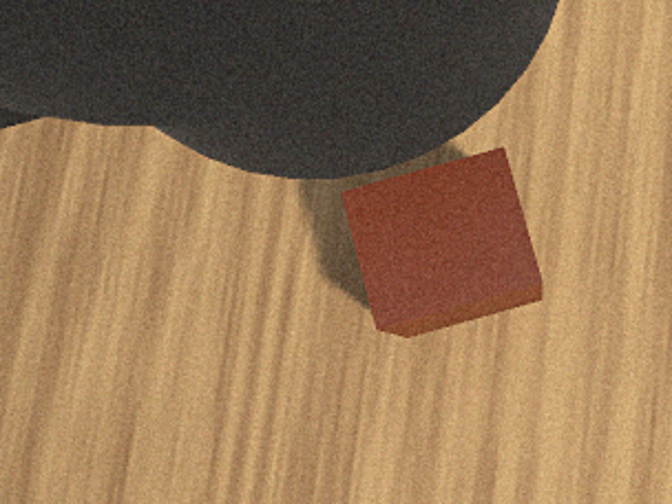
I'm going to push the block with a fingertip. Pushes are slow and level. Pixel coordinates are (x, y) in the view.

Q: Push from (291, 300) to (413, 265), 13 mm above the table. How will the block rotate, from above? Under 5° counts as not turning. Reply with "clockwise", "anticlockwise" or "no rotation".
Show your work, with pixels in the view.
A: In the view, it goes mostly right.
The center of mass is at (451, 251). Projected to the push's height, it's at (454, 255).
The push's line passes through the center of mass.
Pushing right, through the center of mass, slides it with almost no turn.
Answer: no rotation
